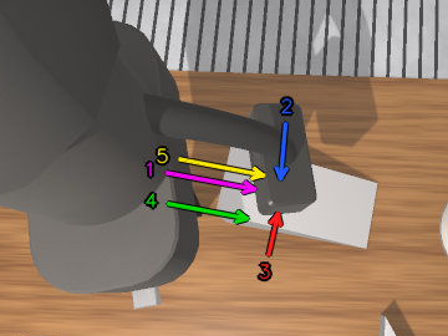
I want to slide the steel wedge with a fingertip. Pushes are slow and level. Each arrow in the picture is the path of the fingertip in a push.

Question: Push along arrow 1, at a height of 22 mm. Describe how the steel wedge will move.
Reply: It slides along with almost no turn.
